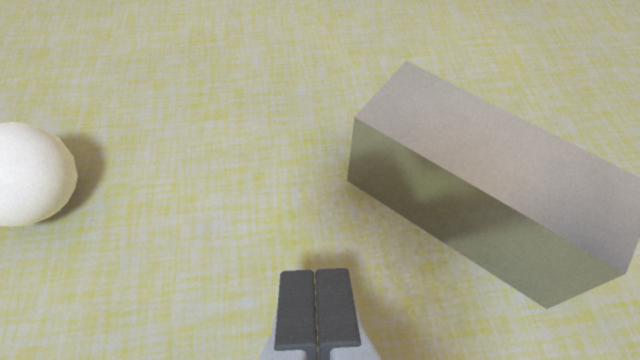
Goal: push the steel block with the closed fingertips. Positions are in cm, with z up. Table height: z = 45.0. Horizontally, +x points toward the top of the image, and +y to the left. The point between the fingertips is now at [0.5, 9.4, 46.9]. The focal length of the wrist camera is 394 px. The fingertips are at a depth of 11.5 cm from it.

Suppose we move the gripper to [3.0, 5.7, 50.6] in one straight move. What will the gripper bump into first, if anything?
Nothing

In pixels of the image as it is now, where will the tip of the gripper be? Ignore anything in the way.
[467, 157]
